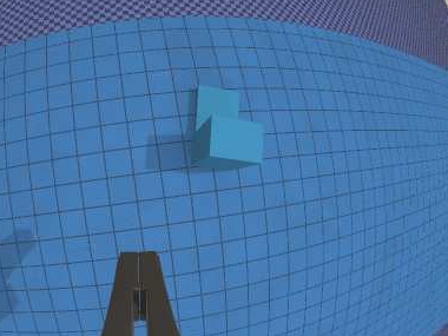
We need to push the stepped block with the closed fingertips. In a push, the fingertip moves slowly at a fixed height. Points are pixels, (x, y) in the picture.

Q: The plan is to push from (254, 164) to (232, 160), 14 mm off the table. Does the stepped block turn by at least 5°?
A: Yes.
